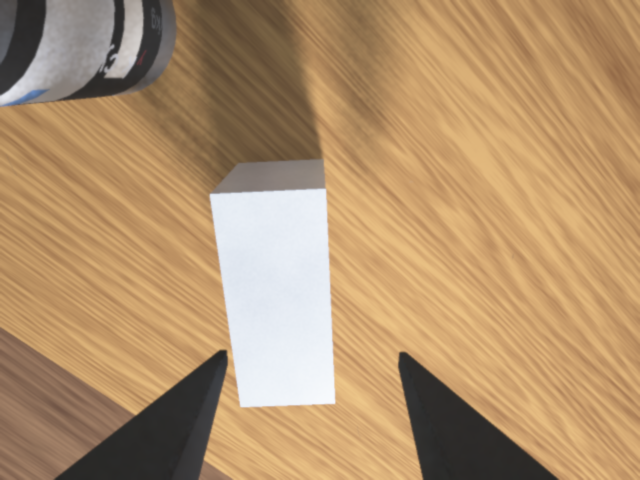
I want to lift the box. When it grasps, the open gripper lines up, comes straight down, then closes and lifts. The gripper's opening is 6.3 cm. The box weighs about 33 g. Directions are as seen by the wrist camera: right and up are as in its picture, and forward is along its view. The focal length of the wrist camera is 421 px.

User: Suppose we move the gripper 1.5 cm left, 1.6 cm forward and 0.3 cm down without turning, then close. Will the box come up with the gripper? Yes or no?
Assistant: Yes
